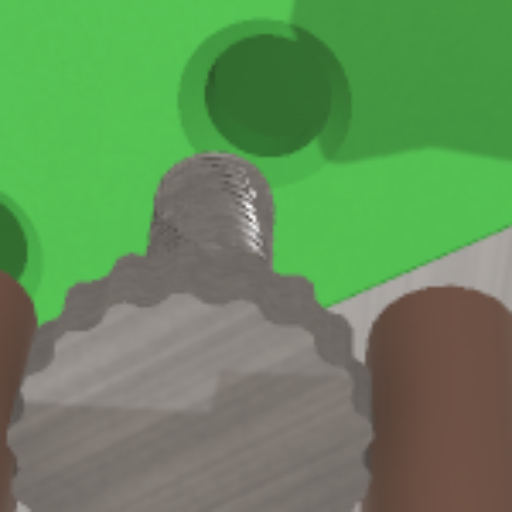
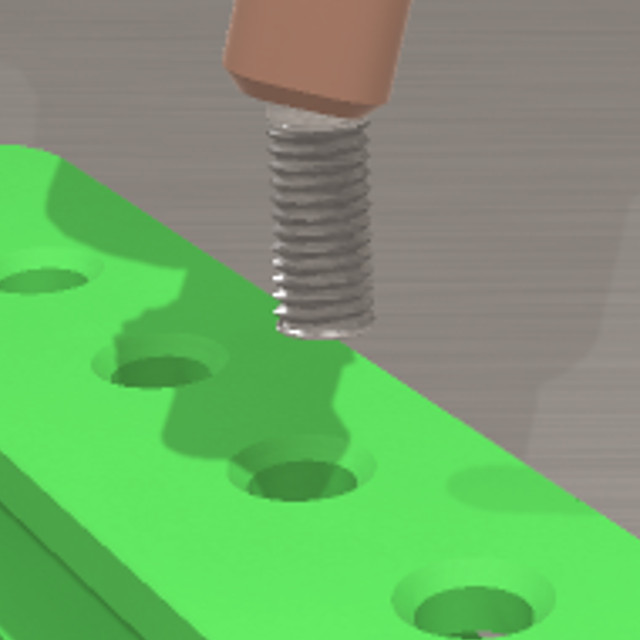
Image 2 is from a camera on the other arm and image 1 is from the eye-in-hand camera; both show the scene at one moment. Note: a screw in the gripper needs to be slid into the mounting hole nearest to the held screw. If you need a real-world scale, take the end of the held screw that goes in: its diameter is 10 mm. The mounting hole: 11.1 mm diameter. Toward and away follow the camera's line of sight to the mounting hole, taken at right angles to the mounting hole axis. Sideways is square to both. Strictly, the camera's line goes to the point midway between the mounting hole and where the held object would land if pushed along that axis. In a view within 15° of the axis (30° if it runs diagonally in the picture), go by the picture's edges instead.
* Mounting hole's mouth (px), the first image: (263, 104)
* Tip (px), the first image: (214, 206)
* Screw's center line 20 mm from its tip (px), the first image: (203, 311)
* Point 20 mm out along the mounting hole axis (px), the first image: (221, 193)
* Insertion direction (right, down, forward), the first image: [0.28, -0.53, 0.80]
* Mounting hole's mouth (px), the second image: (301, 467)
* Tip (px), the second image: (325, 328)
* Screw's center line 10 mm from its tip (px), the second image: (321, 228)
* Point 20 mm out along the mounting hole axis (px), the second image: (294, 283)
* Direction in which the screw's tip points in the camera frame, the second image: [0.01, 0.97, 0.25]
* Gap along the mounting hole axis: 15.7 mm
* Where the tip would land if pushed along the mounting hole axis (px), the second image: (330, 472)
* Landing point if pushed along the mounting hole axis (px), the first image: (248, 136)

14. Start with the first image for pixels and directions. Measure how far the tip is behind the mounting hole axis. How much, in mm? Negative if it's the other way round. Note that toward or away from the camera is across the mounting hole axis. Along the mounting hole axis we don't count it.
3.2

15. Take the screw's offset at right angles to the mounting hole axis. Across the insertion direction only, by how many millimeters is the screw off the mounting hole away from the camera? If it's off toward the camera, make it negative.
+3.2 mm

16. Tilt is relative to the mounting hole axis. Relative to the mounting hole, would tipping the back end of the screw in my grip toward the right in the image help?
No

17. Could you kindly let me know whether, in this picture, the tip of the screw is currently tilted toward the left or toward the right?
The tip is tilted toward the left.

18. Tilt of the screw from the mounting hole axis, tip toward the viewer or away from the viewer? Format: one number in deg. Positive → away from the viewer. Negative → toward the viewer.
3.6

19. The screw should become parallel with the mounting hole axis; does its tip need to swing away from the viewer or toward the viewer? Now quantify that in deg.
3.6 degrees toward
